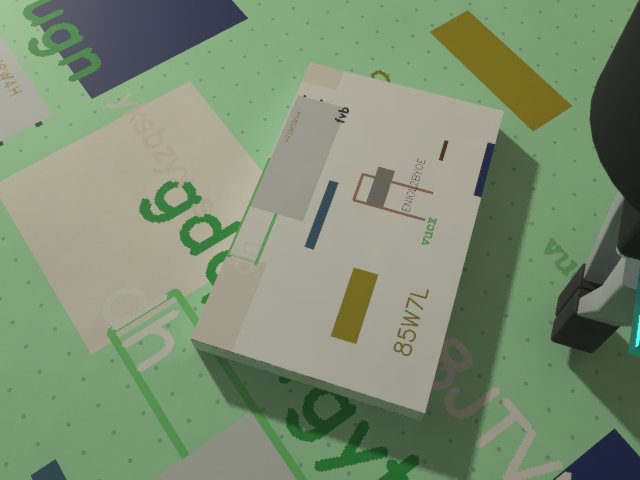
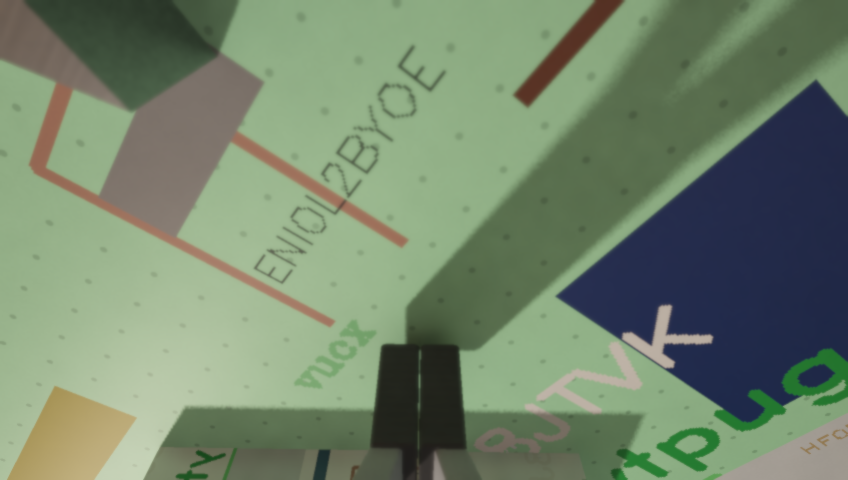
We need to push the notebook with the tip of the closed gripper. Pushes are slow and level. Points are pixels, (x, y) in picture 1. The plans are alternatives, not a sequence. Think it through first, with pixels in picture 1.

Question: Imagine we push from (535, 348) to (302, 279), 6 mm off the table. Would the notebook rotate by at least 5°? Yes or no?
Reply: Center of mass: (359, 222)
Looking along the push, its line passes 32 mm left of the center of mass.
Pushing on the left turns it clockwise.
Answer: Yes

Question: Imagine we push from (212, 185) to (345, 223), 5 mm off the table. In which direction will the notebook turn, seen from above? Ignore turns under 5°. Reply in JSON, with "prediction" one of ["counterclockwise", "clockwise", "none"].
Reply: Center of mass: (359, 222)
Looking along the push, its line passes 2 mm right of the center of mass.
That leaves almost no lever to turn it.
Answer: {"prediction": "none"}

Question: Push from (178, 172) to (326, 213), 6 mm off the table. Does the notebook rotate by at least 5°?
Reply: Center of mass: (359, 222)
The line of the push goes through the center of mass.
That leaves almost no lever to turn it.
Answer: No

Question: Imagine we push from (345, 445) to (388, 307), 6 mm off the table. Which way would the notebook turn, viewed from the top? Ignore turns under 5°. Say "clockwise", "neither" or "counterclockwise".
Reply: Center of mass: (359, 222)
Looking along the push, its line passes 21 mm right of the center of mass.
Pushing on the right turns it counterclockwise.
Answer: counterclockwise

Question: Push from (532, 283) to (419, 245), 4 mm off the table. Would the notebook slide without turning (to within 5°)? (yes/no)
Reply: Center of mass: (359, 222)
The line of the push goes through the center of mass.
That leaves almost no lever to turn it.
Answer: yes

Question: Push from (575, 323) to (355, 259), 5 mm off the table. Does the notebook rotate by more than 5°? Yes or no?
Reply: Center of mass: (359, 222)
Looking along the push, its line passes 16 mm left of the center of mass.
Pushing on the left turns it clockwise.
Answer: Yes
